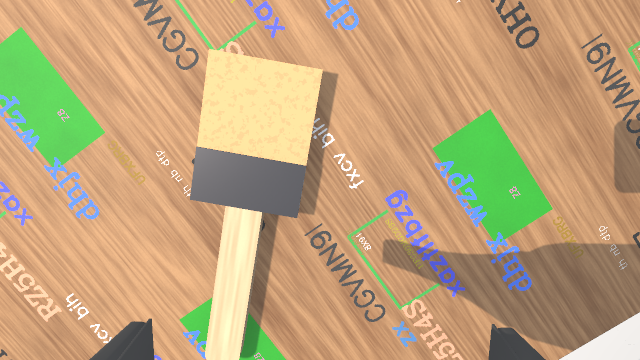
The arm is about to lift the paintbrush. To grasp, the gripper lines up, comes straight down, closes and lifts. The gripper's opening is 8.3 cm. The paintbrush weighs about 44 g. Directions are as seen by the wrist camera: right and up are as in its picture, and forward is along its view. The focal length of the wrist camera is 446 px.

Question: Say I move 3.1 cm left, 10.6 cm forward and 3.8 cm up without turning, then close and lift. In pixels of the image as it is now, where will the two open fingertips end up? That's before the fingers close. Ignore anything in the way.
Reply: (172, 182) and (342, 185)

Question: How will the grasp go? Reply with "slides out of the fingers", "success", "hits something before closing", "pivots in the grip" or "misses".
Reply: success
